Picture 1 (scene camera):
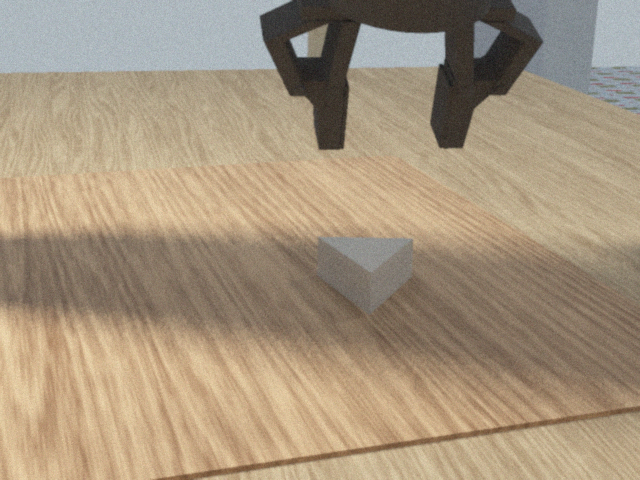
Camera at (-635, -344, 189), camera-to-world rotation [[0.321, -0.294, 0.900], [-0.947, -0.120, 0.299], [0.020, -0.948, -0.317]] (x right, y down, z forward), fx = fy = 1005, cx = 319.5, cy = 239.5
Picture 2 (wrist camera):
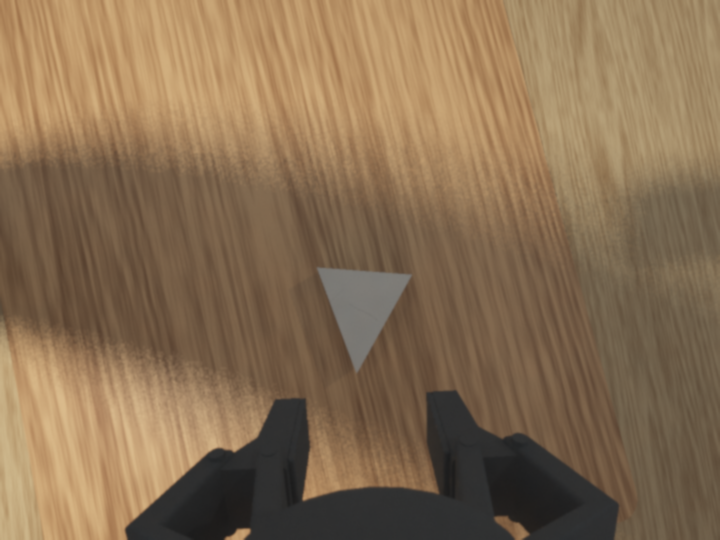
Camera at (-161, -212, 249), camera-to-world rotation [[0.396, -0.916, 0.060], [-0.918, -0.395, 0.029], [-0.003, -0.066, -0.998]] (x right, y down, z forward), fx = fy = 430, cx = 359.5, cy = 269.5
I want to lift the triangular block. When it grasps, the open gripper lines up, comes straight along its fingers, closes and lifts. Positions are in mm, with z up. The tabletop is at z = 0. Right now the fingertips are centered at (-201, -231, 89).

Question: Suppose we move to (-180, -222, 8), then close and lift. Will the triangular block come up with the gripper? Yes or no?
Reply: Yes

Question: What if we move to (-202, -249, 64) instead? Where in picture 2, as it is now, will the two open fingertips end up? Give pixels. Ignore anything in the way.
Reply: (354, 425) and (455, 420)

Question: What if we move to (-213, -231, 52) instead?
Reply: (306, 423) and (402, 419)

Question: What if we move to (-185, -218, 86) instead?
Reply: (293, 366) and (407, 360)
